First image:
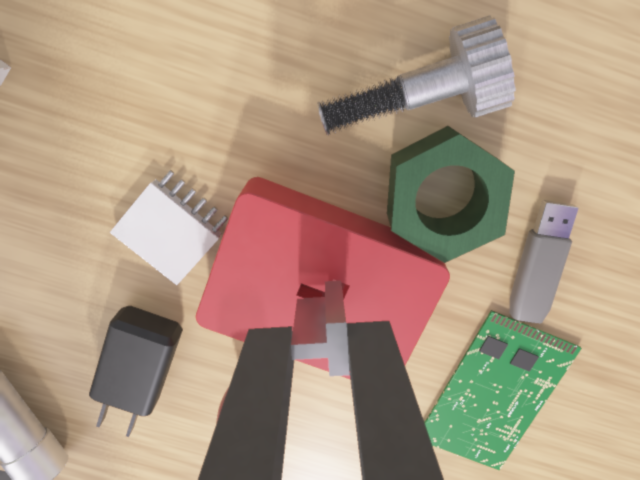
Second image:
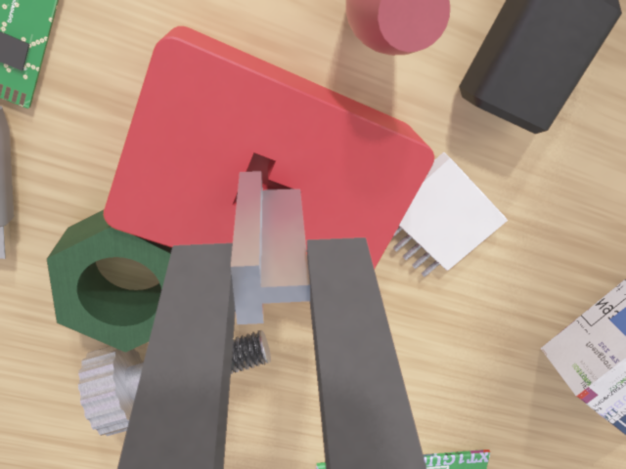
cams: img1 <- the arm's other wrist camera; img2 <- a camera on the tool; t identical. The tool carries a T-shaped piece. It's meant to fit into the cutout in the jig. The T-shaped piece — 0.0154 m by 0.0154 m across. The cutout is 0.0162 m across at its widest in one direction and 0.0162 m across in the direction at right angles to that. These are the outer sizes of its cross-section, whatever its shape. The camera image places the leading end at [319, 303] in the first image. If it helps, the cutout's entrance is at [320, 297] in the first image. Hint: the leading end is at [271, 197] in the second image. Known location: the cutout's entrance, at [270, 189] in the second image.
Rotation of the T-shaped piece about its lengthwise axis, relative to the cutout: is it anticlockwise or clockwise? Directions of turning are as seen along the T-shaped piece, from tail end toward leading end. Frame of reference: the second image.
anticlockwise

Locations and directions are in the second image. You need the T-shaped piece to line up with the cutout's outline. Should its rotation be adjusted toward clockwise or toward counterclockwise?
It should be adjusted toward clockwise.

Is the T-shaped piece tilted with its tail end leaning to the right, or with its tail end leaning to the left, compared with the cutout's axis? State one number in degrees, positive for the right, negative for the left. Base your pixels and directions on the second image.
-2

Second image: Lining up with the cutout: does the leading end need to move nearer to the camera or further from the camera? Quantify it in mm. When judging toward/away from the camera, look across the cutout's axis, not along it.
nearer, 0.1 mm

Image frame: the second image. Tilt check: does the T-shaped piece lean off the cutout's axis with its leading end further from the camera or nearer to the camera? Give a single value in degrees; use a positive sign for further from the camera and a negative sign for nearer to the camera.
-7
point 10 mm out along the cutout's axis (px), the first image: [319, 310]
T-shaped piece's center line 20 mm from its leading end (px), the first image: [319, 324]
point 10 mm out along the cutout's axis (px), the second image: [272, 204]
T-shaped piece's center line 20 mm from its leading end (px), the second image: [271, 240]
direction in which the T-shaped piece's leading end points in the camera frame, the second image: [-0.07, -0.56, 0.83]
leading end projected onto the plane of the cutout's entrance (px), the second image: [270, 189]
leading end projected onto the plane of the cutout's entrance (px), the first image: [320, 296]
